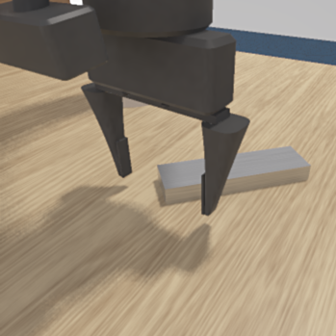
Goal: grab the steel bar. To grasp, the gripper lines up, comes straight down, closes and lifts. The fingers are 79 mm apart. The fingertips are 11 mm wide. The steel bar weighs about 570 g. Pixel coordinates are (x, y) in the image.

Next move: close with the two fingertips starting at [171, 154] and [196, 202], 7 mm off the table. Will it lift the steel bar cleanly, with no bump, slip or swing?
No
